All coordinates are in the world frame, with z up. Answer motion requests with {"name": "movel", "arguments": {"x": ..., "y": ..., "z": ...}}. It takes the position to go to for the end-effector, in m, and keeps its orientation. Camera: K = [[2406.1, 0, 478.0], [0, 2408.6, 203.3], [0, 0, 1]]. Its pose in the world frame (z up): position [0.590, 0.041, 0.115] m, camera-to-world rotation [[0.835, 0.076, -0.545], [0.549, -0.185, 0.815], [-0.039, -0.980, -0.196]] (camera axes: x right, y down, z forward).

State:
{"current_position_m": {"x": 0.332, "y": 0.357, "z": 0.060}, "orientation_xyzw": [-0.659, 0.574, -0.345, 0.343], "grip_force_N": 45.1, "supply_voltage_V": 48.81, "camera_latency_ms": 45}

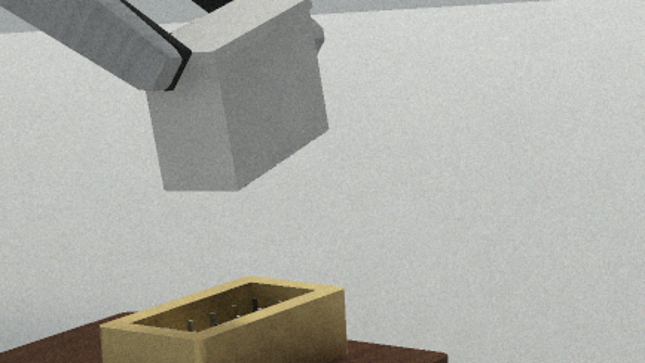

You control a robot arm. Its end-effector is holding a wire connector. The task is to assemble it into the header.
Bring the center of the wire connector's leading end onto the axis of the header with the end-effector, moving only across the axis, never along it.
{"name": "movel", "arguments": {"x": 0.325, "y": 0.357, "z": 0.060}}
